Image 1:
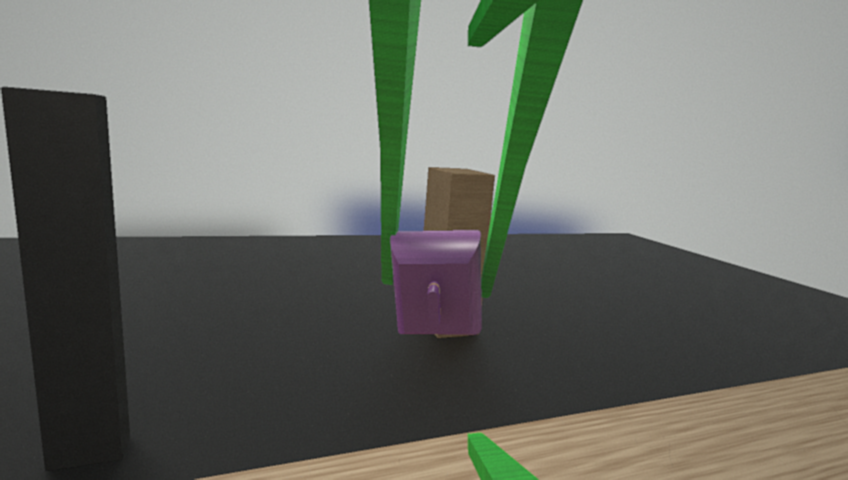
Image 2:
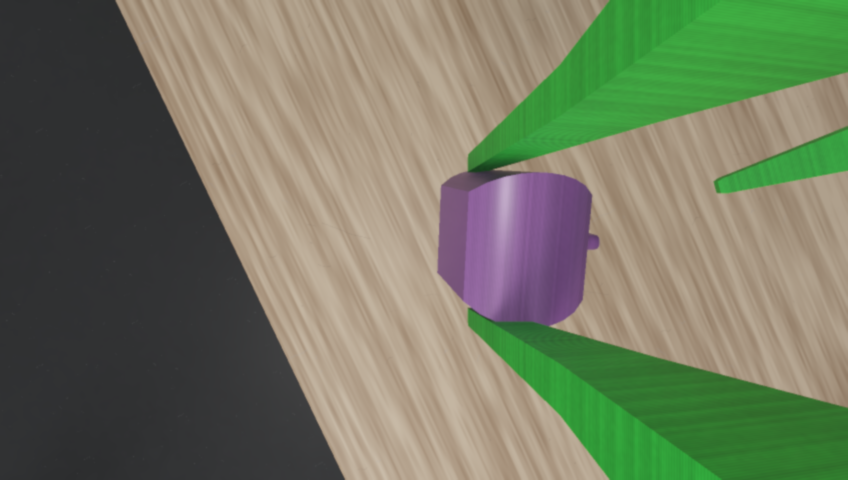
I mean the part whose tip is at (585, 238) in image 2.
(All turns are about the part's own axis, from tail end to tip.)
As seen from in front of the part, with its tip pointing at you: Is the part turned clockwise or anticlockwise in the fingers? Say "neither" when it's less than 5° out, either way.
anticlockwise
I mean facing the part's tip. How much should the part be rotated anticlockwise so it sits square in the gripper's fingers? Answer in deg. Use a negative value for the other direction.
-9.2
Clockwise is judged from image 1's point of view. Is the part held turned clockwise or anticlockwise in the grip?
anticlockwise
